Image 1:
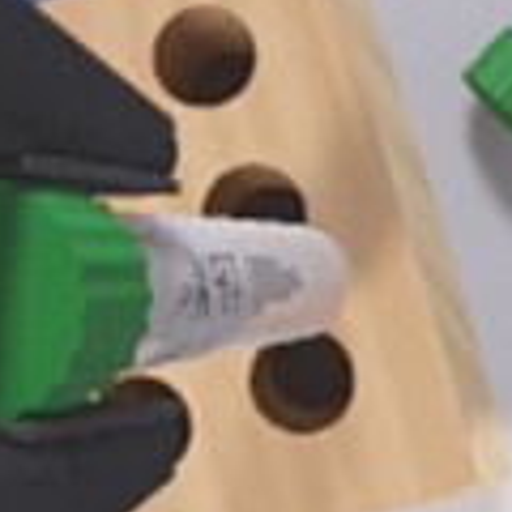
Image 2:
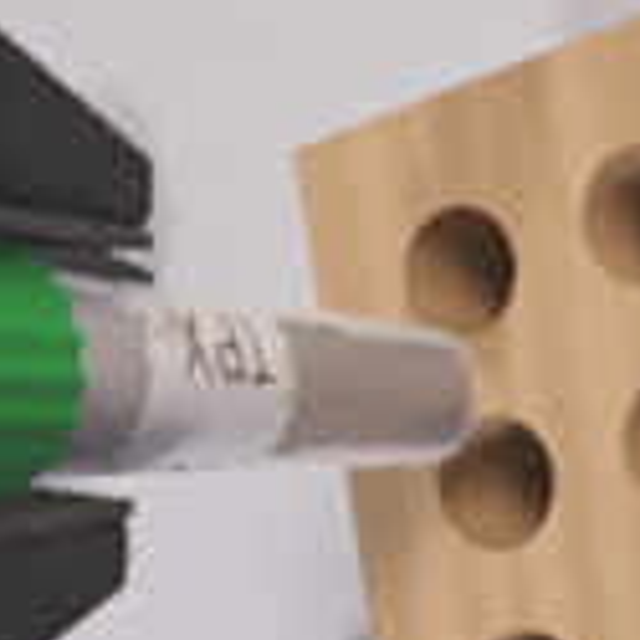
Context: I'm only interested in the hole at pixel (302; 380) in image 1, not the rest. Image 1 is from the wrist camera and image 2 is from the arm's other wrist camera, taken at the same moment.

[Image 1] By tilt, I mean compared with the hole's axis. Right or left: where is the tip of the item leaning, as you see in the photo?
right
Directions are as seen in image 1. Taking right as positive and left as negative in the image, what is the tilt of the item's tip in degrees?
11°
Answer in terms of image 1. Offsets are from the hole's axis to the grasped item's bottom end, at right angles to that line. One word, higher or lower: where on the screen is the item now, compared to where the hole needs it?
higher
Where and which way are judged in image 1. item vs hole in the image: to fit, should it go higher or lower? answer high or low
low
